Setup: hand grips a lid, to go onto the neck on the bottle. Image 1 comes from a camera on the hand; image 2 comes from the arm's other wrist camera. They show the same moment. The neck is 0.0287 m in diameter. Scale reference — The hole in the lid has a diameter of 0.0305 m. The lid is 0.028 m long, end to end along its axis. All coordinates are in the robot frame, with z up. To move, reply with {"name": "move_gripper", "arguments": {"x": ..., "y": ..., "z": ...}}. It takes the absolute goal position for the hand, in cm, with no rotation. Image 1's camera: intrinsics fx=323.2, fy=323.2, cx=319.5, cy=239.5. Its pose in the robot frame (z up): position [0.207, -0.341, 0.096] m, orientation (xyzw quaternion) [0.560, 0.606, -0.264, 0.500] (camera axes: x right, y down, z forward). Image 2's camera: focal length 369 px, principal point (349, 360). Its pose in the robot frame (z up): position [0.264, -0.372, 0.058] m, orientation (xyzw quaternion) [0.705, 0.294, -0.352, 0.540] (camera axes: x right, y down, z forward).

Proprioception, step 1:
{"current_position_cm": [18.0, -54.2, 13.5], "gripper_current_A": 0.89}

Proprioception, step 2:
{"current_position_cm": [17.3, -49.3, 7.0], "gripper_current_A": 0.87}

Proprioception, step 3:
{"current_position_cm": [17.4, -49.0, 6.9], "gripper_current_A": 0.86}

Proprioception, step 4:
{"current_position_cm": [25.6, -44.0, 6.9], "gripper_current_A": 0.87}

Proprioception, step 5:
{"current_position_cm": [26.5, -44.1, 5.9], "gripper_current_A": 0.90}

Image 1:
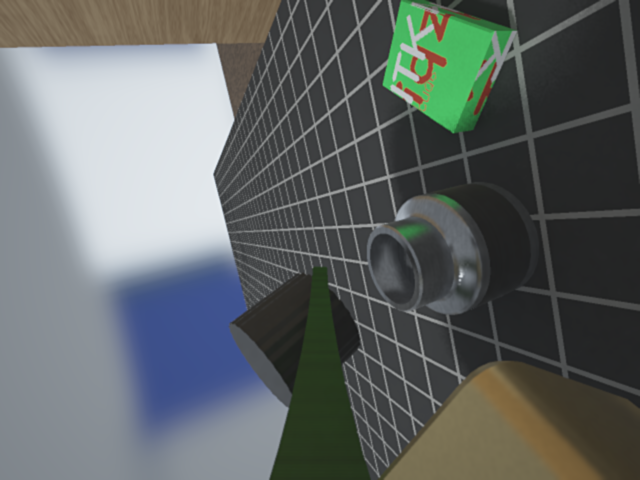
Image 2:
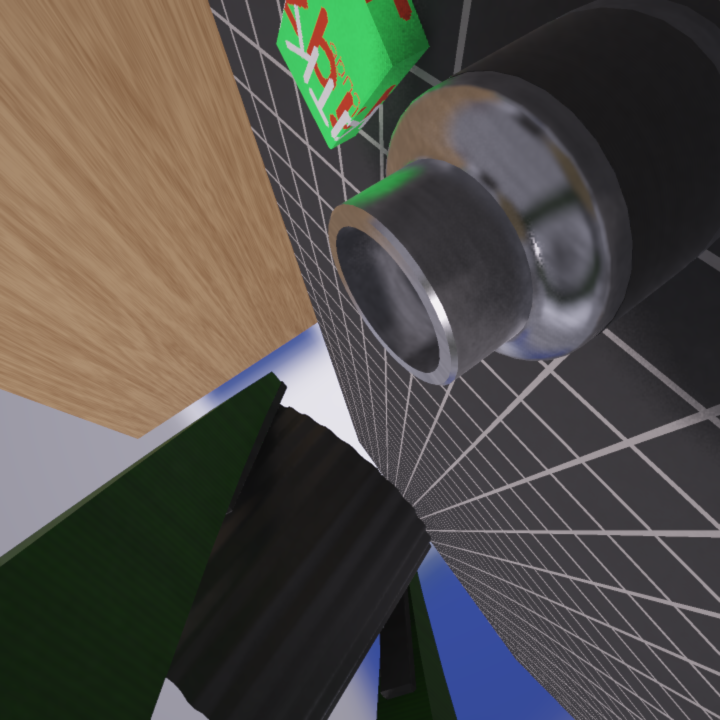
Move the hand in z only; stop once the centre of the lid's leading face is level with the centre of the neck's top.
{"name": "move_gripper", "arguments": {"x": 26.5, "y": -44.1, "z": 4.0}}
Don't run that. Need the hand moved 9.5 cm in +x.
{"name": "move_gripper", "arguments": {"x": 36.0, "y": -44.1, "z": 5.9}}
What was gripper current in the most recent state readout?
0.90 A
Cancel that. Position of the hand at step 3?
[17.4, -49.0, 6.9]
